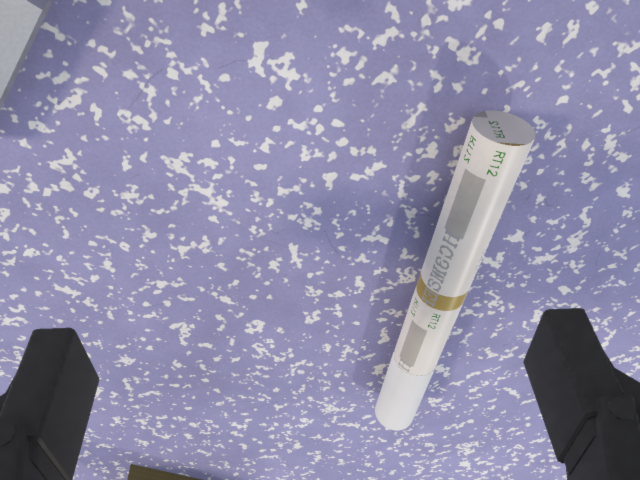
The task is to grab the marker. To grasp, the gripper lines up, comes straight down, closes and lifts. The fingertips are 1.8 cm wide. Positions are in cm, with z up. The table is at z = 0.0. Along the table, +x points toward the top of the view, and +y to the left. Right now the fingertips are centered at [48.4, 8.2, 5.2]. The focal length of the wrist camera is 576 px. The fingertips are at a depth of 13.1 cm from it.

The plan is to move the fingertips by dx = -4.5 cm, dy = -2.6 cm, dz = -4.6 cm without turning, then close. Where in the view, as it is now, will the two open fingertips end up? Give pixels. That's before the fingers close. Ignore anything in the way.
[236, 313] and [532, 302]

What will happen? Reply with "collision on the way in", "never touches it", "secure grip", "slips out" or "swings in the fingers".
secure grip
